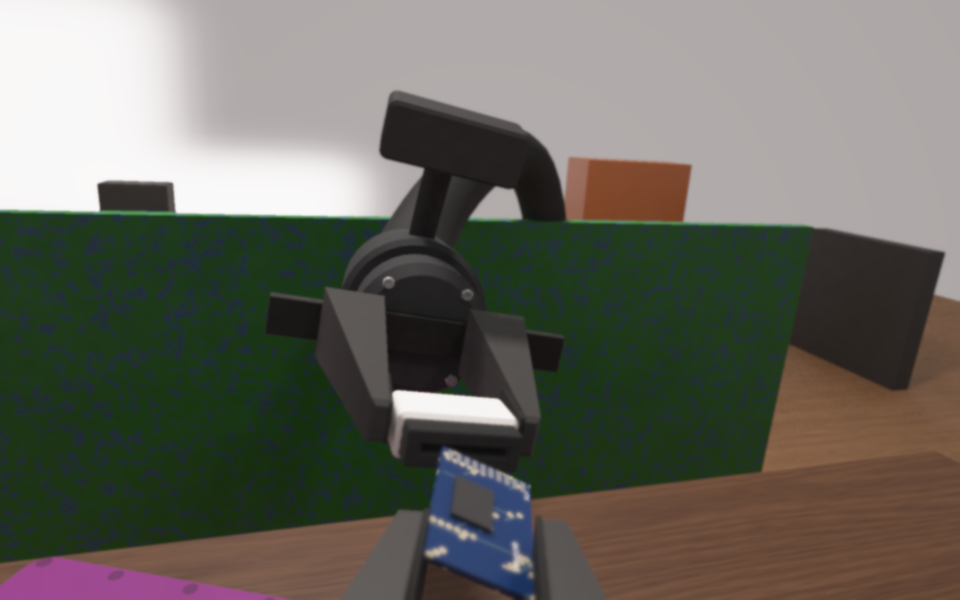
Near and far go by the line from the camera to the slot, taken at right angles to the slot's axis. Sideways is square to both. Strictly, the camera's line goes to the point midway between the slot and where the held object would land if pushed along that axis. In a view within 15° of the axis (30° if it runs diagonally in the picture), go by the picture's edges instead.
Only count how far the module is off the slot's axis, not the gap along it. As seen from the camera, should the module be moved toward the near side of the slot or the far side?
far

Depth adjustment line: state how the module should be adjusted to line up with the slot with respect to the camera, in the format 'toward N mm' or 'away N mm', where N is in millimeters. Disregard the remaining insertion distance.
away 2.1 mm

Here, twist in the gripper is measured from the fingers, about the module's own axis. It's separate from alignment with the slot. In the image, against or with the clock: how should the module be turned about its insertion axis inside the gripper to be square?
against the clock

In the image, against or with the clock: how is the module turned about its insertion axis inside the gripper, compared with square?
with the clock

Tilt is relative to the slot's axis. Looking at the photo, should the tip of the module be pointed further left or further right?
It should be pointed further left.

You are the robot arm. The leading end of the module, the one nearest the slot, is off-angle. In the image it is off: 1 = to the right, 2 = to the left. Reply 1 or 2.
1

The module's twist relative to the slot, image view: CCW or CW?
CW

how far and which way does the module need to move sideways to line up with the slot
2.2 mm left

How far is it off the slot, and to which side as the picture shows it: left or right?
2.2 mm to the right
